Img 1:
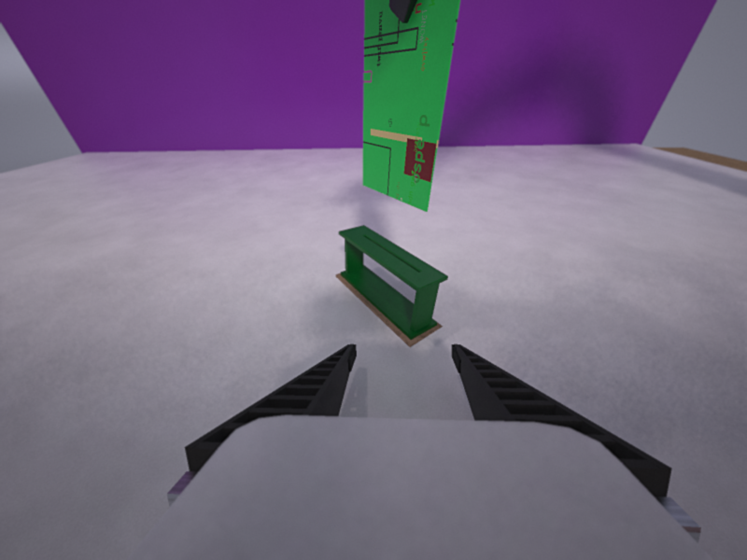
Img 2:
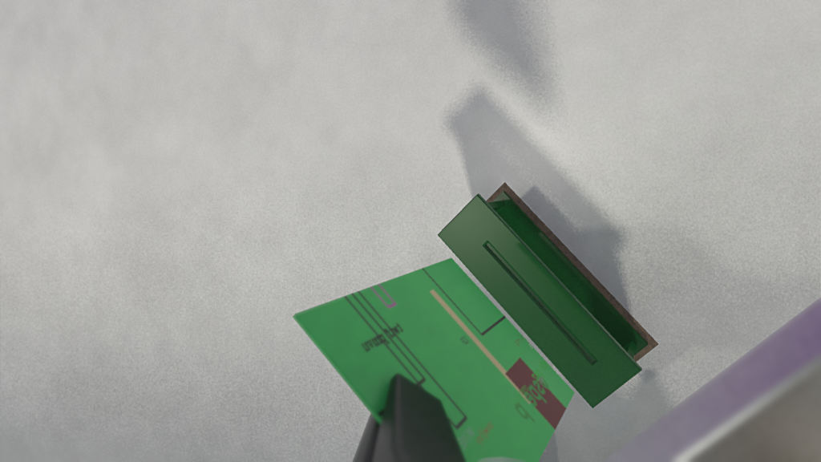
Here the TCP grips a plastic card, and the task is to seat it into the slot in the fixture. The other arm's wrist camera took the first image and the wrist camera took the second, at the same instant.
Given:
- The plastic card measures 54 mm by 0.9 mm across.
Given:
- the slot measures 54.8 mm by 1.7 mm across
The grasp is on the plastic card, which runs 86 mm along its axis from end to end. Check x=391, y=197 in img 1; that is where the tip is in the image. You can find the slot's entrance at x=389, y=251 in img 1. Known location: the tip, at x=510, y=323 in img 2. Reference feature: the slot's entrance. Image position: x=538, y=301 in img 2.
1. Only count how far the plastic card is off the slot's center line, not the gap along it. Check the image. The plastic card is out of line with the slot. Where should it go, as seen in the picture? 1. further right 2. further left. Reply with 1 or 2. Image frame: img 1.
1

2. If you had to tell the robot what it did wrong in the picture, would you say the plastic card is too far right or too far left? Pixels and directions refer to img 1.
I'd say it's too far left.

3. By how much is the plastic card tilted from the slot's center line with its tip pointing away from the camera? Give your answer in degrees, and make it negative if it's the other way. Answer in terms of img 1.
0

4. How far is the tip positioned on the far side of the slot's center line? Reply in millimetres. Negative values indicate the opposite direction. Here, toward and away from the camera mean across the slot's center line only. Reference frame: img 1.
-0.5

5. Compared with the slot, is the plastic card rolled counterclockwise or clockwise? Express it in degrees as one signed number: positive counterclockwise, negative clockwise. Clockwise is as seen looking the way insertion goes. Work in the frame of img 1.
1

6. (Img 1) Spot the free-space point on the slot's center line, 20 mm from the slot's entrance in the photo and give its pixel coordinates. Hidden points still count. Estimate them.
x=391, y=220

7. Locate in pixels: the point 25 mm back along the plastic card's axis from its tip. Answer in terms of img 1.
x=394, y=146

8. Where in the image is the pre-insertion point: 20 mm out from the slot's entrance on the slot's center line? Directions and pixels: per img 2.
x=524, y=313

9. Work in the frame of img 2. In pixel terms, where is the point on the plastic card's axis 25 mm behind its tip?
x=486, y=344

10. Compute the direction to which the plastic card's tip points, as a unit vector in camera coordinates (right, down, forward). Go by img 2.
[0.40, -0.09, 0.91]

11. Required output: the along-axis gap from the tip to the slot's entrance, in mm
33.7

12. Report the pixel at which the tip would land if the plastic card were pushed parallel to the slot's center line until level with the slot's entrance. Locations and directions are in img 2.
x=535, y=302

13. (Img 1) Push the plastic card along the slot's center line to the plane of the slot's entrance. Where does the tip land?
x=387, y=251
